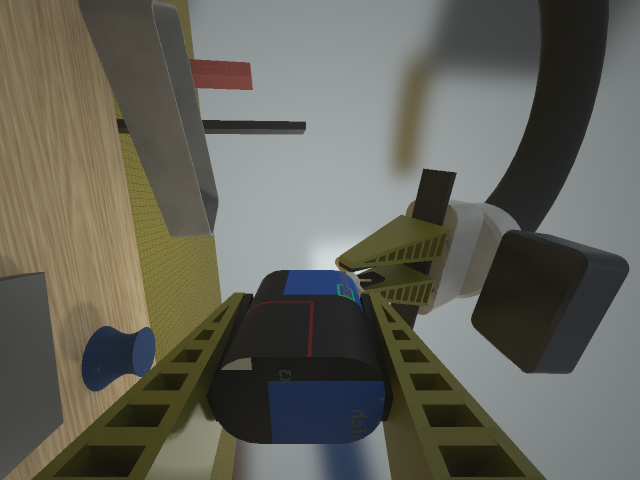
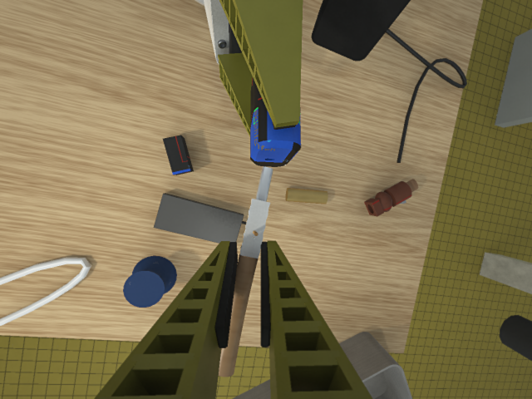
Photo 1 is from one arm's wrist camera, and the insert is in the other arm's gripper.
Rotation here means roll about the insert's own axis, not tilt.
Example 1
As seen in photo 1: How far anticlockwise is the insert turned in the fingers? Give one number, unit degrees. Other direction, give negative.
6

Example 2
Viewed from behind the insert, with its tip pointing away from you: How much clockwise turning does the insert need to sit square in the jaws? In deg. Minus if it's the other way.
-6

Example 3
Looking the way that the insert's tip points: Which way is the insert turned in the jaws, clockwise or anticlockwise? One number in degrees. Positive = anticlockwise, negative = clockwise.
-6
